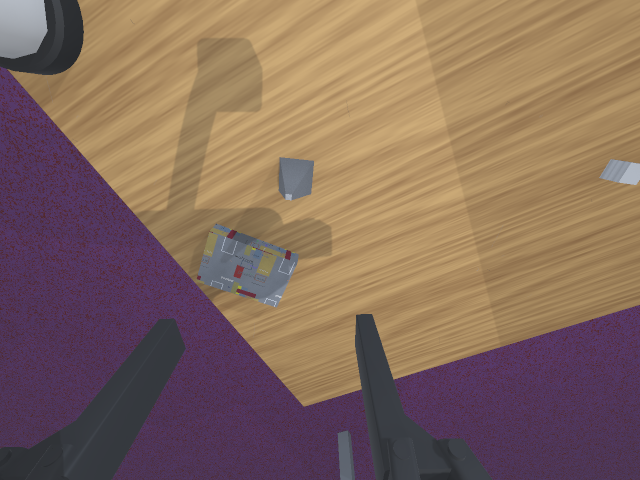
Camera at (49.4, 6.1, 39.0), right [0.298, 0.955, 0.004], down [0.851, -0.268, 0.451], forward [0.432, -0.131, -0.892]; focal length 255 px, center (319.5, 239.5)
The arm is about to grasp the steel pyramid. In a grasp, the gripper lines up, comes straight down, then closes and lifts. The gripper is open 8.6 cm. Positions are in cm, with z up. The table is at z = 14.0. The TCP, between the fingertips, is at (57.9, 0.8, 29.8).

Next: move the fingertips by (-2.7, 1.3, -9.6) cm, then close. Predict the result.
It's held firmly, and lifts cleanly.

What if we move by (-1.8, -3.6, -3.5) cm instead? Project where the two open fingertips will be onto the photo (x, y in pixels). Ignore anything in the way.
(139, 281) and (281, 277)

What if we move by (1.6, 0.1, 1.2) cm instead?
(187, 378) and (368, 374)

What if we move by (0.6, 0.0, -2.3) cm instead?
(205, 311) and (353, 307)

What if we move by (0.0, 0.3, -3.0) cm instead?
(209, 293) and (354, 290)
